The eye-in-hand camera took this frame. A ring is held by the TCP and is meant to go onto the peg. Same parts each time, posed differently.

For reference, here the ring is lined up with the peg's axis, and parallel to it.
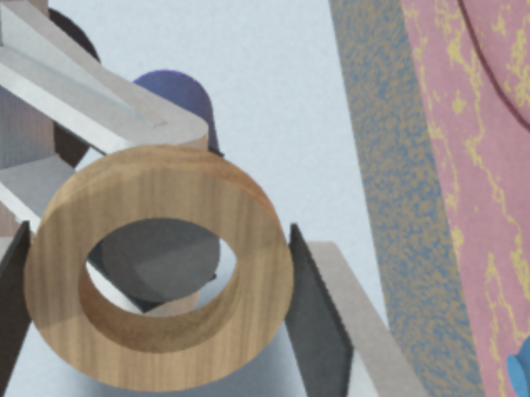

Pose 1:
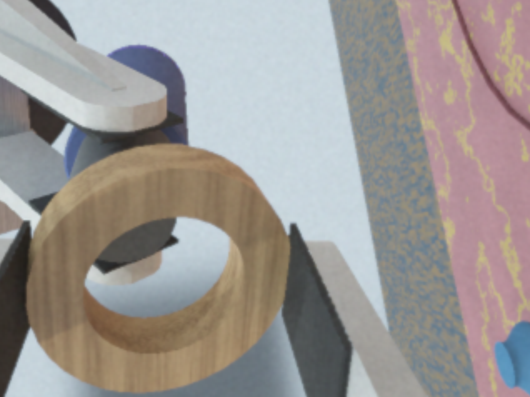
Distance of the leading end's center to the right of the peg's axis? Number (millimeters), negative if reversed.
+6.9

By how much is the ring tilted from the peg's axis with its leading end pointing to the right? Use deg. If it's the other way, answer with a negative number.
-11
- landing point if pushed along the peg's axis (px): (157, 237)

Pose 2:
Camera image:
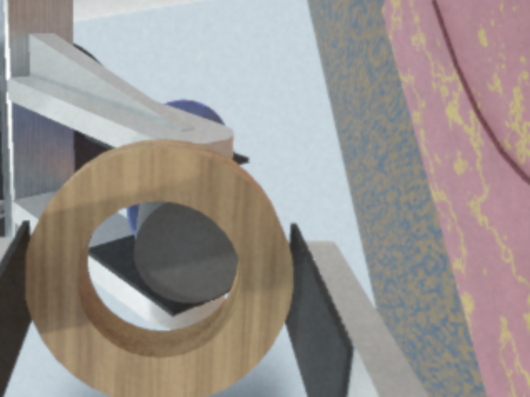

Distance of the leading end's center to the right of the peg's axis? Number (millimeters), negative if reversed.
-4.8

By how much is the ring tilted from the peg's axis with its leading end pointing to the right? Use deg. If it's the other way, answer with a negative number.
+3

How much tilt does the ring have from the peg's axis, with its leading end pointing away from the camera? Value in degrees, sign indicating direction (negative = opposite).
+6
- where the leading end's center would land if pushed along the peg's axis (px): (163, 252)

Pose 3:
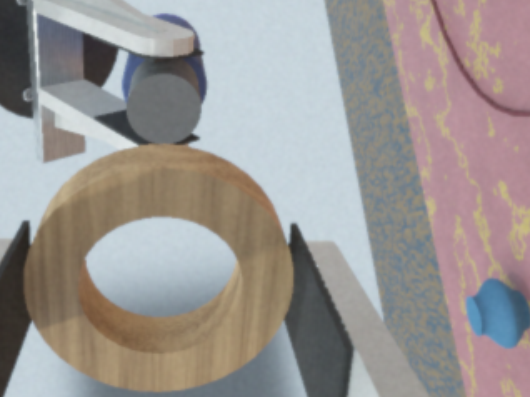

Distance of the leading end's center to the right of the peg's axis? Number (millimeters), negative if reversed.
+0.2

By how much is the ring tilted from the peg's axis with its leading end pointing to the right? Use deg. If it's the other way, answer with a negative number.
0

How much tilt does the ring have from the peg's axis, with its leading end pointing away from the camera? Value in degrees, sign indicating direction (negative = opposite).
0
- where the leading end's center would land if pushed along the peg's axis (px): (164, 118)

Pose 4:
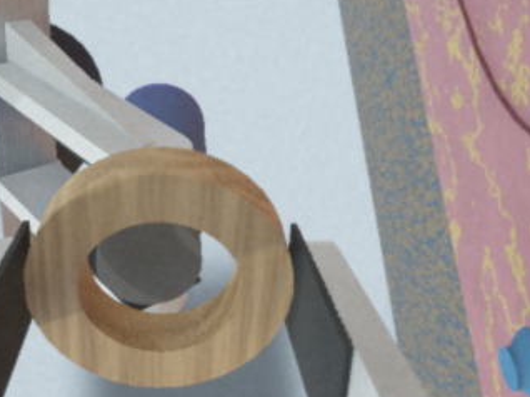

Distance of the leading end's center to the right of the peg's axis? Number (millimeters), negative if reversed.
+2.3

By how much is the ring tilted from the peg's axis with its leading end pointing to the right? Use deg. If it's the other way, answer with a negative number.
+1

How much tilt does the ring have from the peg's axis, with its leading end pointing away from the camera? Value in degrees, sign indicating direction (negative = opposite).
-2
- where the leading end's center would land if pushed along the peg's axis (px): (164, 223)
